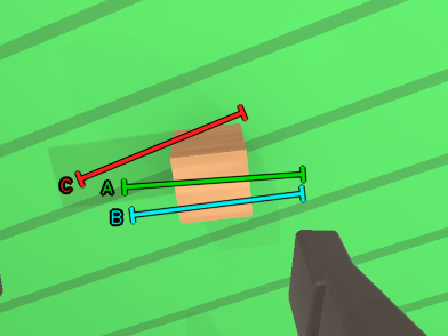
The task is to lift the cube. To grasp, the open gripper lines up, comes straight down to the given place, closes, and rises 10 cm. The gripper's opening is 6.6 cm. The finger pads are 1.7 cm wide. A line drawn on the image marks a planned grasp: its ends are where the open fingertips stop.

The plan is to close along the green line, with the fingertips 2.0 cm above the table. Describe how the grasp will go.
It's held firmly, and lifts cleanly.
